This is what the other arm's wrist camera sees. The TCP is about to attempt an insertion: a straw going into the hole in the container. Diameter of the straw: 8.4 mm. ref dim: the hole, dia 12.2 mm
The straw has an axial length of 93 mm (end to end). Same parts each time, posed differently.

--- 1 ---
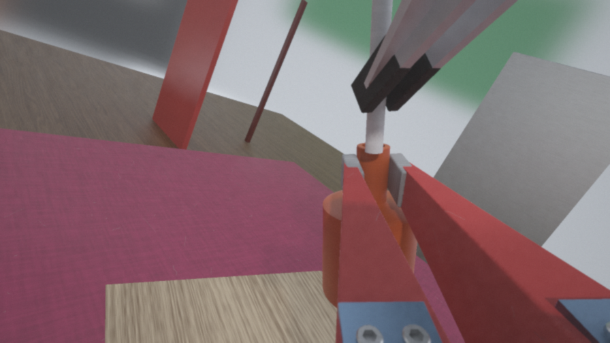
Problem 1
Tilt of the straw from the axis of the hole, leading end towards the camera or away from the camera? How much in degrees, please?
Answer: 0 degrees

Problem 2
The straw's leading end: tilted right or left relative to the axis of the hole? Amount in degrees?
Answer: 0 degrees

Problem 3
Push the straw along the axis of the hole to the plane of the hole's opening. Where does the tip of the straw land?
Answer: (373, 152)

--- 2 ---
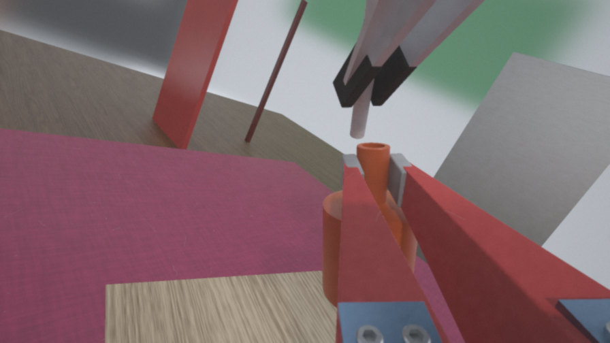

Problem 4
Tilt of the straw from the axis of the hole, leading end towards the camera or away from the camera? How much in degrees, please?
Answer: away, 30 degrees

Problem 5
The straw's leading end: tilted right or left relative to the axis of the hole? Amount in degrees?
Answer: left, 6 degrees

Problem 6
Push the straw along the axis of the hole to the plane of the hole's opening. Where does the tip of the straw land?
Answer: (356, 141)

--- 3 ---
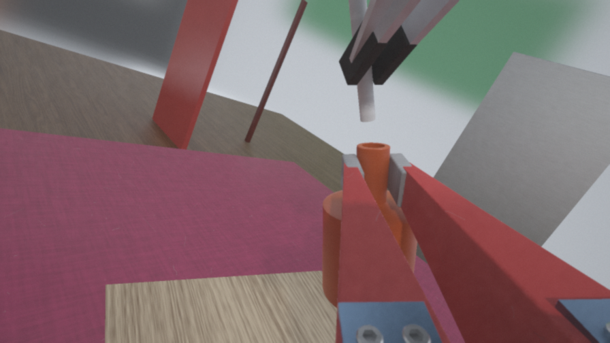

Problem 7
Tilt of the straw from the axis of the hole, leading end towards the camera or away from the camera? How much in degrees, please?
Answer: away, 8 degrees

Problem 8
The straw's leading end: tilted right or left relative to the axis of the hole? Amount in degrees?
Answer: right, 7 degrees

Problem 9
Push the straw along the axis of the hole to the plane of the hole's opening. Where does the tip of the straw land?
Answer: (366, 141)

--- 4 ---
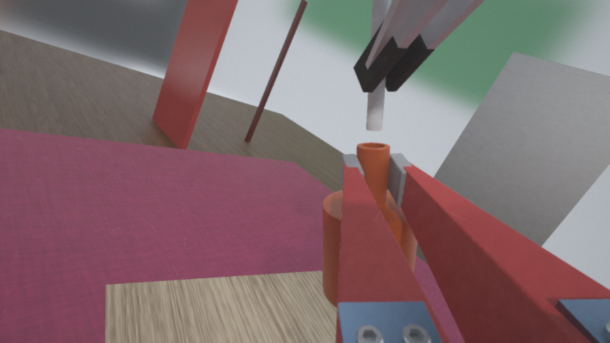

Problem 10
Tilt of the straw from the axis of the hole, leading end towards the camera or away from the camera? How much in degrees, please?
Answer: 0 degrees

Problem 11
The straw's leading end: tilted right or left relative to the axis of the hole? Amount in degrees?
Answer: 0 degrees

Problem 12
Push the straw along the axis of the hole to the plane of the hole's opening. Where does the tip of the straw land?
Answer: (373, 145)
